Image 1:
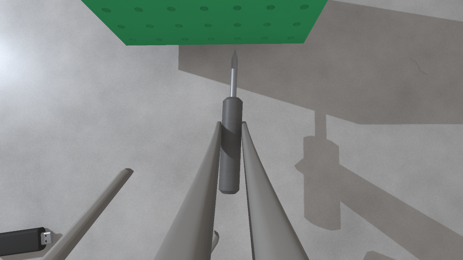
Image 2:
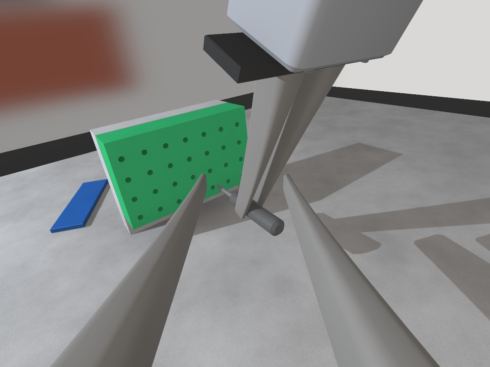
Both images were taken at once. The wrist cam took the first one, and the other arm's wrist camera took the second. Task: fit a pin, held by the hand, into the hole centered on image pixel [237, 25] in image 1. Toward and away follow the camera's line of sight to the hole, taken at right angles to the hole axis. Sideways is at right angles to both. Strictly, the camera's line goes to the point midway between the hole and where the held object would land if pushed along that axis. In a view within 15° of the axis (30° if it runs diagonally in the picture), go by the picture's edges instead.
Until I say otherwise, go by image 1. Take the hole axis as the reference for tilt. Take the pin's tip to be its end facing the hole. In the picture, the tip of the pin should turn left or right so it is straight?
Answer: left

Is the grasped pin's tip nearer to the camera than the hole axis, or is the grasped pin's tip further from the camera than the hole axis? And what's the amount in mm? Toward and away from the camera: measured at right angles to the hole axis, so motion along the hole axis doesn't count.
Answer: 9 mm further

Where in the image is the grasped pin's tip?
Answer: (235, 50)

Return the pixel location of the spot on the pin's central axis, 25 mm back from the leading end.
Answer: (233, 90)

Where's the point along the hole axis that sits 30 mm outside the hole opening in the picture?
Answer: (237, 76)

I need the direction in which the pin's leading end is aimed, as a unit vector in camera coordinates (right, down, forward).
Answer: [0.04, -0.99, 0.12]

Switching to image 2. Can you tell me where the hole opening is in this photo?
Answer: (210, 170)

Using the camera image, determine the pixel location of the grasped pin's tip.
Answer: (216, 184)

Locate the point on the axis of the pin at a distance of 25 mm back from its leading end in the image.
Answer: (231, 195)

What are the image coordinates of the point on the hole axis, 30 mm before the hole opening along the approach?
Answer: (228, 181)

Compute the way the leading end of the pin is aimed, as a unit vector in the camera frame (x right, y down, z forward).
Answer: [-0.55, -0.33, 0.76]

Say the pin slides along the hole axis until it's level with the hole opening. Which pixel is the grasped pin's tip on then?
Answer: (210, 180)

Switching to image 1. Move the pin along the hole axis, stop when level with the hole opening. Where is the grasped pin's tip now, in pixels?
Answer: (235, 33)
